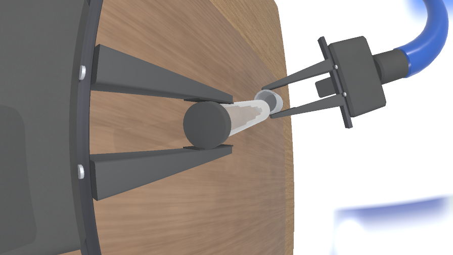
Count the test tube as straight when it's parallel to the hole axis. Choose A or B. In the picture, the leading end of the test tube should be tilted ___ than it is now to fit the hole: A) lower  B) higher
A
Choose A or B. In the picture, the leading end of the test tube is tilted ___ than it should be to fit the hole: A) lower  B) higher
B
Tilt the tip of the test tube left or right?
Left
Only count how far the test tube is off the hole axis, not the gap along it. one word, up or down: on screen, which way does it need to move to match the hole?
up
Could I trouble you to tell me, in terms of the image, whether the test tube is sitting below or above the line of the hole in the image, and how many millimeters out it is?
Below, 9.2 mm
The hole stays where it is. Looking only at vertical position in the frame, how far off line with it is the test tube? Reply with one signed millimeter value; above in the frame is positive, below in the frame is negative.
-9.2 mm
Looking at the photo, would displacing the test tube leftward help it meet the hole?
No
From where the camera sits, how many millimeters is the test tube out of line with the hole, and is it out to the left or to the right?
2.7 mm, to the left
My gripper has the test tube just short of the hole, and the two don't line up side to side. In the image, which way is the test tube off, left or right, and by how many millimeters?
Left, 2.7 mm
